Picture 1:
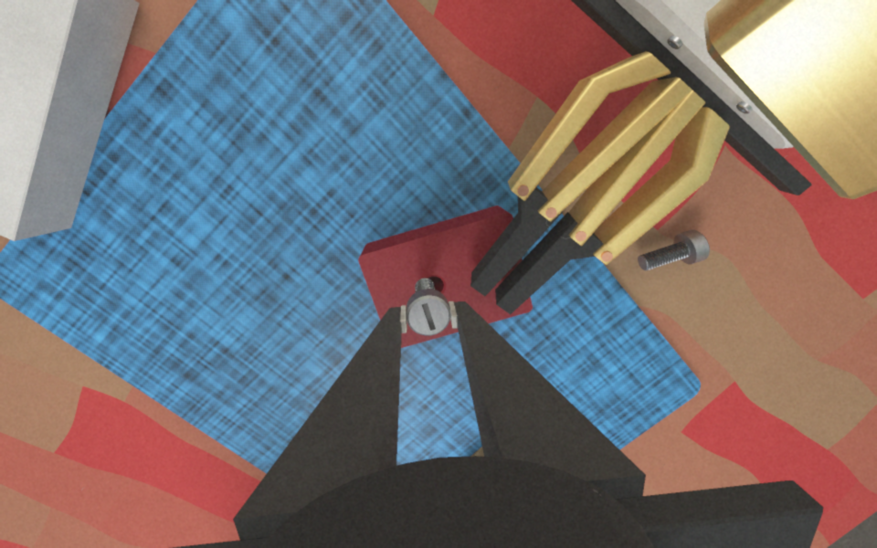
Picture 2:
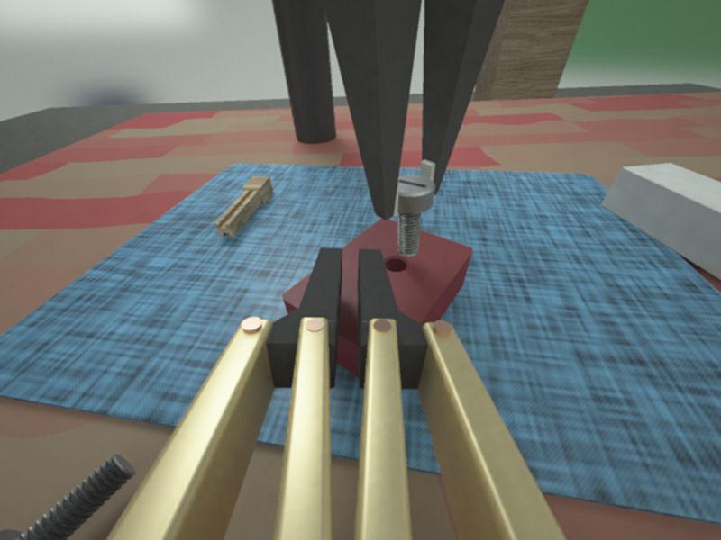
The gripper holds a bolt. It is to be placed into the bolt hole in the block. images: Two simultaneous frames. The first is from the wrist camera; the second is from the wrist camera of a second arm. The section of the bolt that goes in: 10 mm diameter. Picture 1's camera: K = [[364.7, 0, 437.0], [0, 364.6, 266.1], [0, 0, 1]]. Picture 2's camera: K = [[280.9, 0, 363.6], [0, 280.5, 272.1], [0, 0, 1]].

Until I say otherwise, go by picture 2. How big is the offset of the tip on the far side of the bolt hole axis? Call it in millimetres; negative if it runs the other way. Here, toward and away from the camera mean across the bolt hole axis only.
2.1
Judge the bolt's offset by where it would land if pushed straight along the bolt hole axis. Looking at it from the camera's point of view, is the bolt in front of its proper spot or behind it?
behind
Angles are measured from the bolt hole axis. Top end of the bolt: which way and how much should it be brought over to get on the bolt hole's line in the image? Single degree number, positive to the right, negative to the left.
2°
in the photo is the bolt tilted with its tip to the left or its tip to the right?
right
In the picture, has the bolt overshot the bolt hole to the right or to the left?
It has overshot to the right.
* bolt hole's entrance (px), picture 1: (434, 286)
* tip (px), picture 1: (424, 286)
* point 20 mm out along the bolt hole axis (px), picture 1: (436, 301)
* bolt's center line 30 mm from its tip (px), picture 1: (428, 313)
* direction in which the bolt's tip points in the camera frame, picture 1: [-0.09, -0.33, 0.94]
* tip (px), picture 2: (408, 250)
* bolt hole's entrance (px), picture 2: (395, 263)
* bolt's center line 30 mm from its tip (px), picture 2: (410, 192)
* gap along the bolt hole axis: 6.7 mm
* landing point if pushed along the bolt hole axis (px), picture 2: (407, 261)
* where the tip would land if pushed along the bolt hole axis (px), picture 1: (424, 282)
